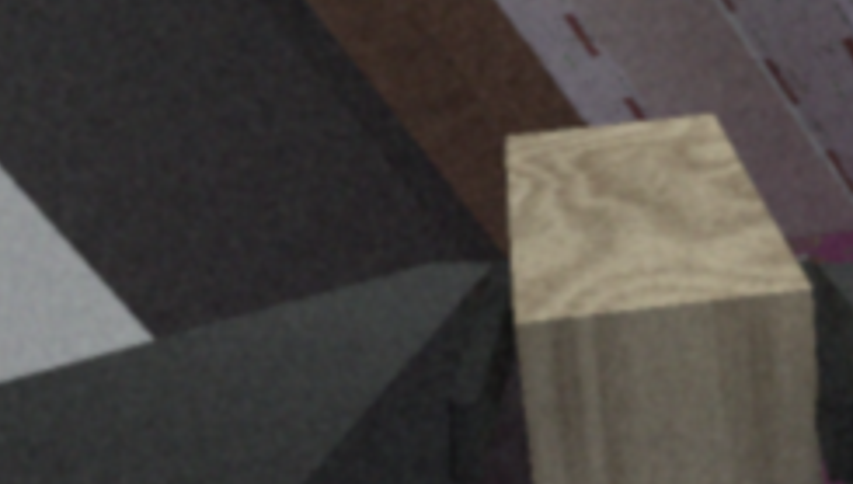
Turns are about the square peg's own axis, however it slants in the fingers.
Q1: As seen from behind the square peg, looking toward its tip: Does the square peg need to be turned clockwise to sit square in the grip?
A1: yes
